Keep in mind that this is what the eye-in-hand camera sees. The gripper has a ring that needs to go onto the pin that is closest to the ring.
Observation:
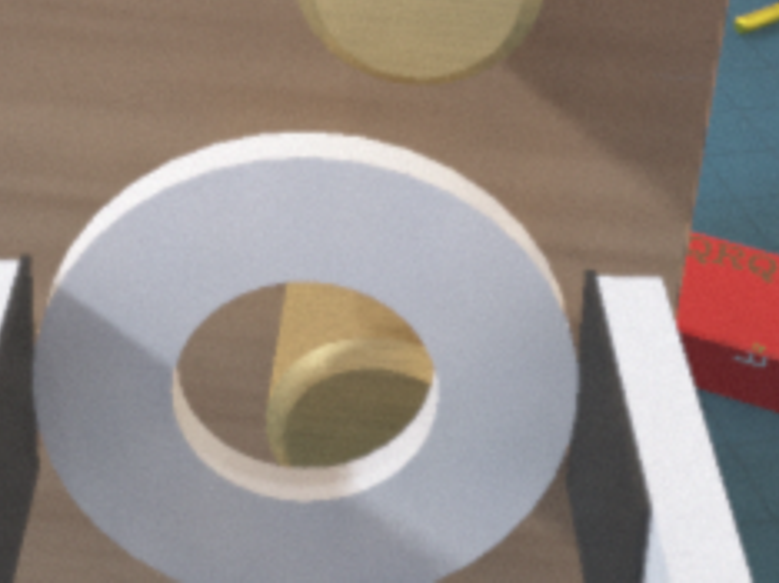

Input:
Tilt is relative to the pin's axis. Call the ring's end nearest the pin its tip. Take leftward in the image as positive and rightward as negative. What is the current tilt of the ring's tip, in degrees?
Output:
4°
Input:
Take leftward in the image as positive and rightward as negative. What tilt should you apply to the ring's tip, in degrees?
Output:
-4°
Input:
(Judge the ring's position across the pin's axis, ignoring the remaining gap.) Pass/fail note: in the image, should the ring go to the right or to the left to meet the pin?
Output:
To the right
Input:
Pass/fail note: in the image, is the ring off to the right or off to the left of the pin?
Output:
Off to the left
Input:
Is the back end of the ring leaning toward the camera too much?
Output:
Yes
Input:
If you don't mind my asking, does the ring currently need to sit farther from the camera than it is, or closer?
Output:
farther
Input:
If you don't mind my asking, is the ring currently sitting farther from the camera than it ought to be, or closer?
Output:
closer
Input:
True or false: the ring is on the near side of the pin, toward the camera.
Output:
True
